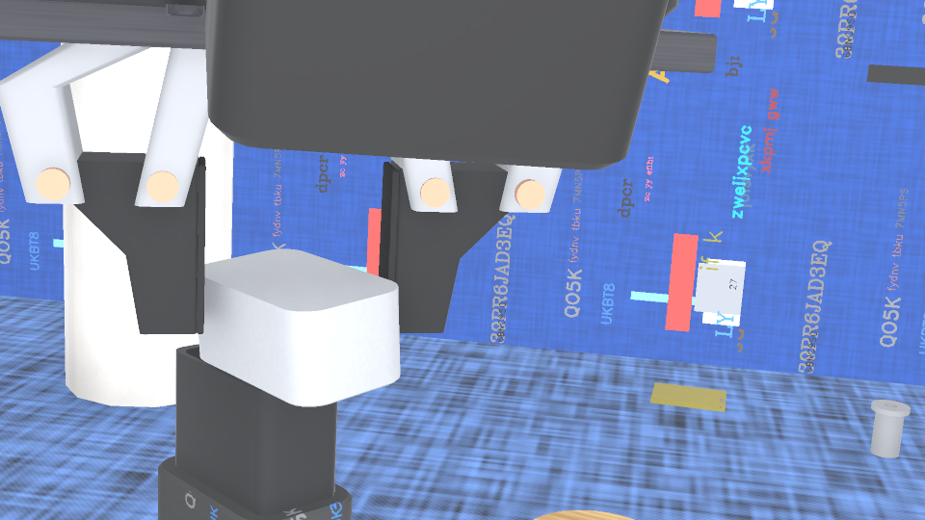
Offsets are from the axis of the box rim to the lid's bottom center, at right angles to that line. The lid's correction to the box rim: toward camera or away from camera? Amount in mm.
Away from camera, 9.9 mm.
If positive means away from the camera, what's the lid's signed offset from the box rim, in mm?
-9.9 mm
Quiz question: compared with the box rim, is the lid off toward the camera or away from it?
Toward it
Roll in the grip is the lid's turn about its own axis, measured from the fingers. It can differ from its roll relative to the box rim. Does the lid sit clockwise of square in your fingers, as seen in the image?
No
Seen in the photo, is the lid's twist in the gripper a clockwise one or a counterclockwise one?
It's a counterclockwise twist.
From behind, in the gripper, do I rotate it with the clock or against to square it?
with
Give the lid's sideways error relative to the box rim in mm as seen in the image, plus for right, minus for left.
+6.8 mm
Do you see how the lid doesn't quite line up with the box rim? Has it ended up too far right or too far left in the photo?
It's ended up too far right.
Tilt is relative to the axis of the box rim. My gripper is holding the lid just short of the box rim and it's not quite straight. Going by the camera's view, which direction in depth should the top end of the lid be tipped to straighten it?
Away from the camera
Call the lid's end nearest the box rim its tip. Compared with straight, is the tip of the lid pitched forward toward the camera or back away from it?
The tip is pitched back away from the camera.
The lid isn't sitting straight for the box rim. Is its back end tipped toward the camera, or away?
Toward
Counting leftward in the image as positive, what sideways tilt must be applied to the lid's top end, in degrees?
-4°
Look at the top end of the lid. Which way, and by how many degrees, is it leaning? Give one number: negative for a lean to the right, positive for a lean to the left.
+4°
